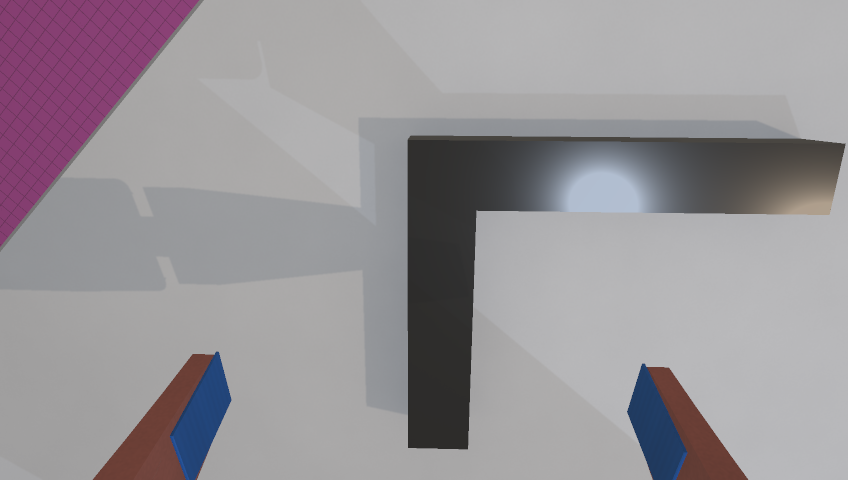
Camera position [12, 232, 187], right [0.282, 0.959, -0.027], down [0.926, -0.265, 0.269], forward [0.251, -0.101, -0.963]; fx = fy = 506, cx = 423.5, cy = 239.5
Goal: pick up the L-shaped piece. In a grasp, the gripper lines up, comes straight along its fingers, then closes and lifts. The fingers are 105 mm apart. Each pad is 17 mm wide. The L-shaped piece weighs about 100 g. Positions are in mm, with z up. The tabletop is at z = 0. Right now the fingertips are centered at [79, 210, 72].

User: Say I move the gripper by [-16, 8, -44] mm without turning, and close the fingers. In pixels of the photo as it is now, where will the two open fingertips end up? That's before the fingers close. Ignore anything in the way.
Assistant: [283, 258] and [600, 266]

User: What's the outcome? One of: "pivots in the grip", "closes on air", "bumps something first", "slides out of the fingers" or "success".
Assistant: closes on air
